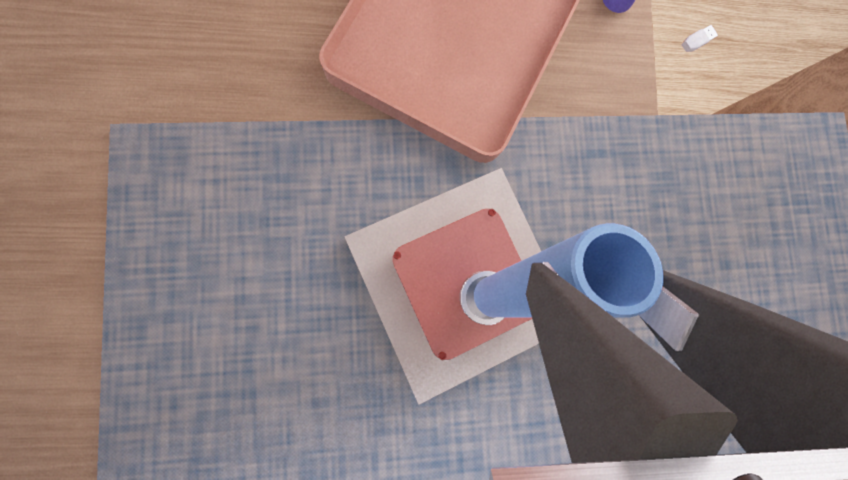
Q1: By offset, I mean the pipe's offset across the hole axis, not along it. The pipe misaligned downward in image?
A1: No

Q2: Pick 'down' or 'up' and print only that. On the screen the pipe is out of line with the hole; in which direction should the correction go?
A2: down

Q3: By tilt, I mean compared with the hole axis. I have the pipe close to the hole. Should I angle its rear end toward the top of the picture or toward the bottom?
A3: Bottom

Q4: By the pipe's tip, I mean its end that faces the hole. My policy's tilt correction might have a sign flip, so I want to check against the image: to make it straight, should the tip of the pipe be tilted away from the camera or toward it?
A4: The tip should be tilted toward the camera.
